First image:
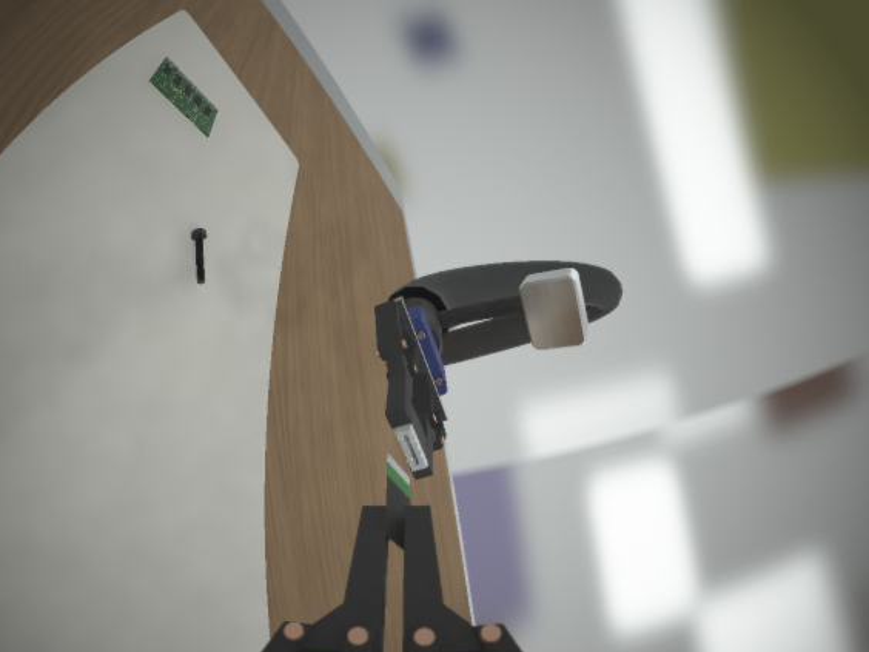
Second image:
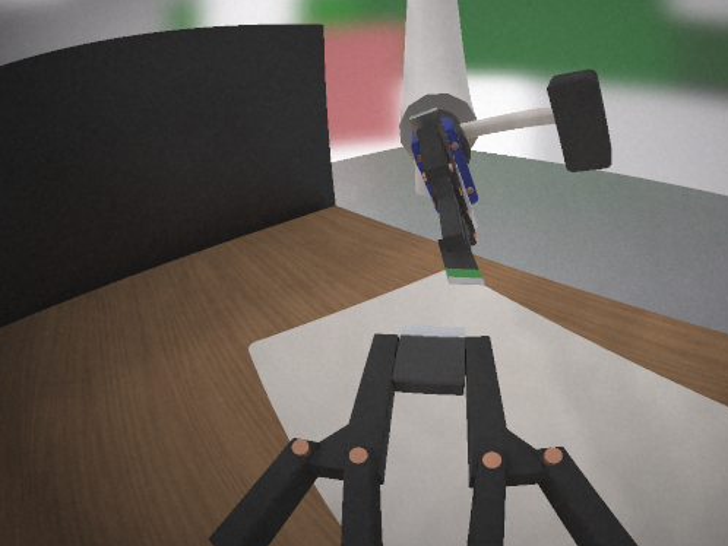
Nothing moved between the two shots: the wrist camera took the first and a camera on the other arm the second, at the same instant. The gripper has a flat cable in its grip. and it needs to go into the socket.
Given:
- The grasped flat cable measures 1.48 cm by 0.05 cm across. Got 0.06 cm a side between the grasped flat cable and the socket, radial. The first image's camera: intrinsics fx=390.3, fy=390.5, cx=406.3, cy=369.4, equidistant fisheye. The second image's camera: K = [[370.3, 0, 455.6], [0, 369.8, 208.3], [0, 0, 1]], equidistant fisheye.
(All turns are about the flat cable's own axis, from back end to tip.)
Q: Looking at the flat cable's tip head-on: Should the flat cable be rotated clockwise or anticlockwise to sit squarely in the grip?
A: Anticlockwise
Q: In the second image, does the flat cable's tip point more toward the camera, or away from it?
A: Toward
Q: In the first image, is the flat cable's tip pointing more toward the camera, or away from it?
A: Away
